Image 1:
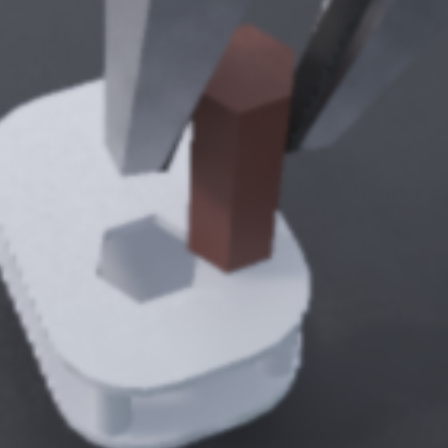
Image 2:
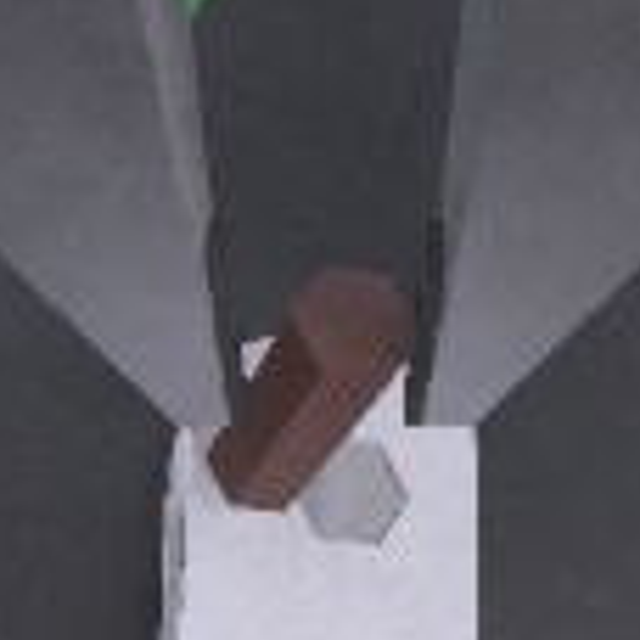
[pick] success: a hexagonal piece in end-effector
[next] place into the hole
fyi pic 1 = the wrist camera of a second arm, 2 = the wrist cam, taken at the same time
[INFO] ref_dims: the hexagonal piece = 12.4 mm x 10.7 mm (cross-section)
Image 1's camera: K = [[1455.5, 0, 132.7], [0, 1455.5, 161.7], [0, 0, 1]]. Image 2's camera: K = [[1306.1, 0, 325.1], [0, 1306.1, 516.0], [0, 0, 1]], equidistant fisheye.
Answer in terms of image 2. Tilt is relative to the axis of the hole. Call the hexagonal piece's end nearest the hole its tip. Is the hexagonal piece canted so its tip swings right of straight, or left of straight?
Left
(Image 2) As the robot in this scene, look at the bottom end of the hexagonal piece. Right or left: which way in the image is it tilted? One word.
left
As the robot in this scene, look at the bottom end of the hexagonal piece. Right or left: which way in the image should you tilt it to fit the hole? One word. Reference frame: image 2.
right
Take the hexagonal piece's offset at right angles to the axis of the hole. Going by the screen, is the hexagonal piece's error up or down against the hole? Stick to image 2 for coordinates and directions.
The error is up on the screen.
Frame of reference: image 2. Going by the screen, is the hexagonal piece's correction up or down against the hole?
The correction is down on the screen.
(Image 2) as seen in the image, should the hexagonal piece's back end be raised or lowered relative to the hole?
it should be lowered.
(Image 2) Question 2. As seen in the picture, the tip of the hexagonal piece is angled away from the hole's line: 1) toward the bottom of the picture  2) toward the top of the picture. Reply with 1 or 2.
1
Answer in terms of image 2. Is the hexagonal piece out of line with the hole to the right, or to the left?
left
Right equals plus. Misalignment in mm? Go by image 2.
-10.9 mm
